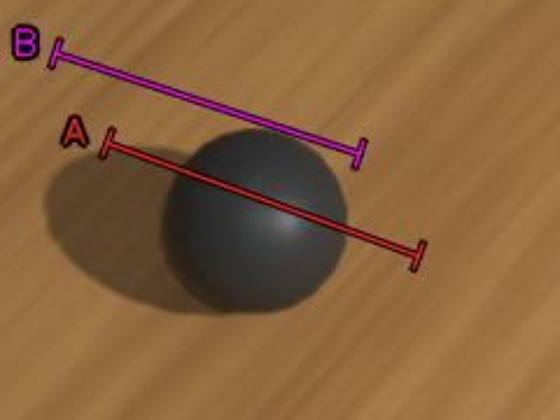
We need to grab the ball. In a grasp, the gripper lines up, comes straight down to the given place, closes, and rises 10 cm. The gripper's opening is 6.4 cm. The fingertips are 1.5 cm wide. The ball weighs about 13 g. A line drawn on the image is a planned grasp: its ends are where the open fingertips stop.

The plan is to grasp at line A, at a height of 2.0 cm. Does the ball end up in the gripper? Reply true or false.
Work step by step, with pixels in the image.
Open fingertips: (107, 143) and (418, 256)
Way in: clear.
The fingers overlap it by 1.4 cm from their tips.
Width at the pads: 3.2 cm
Once gripped, the pads press on it about 10° from head-on.
Weight: about 13 g
Center of mass: (256, 222), 0.3 cm horizontally from the middle of where it's gripped
The pads can hold that.
Answer: true
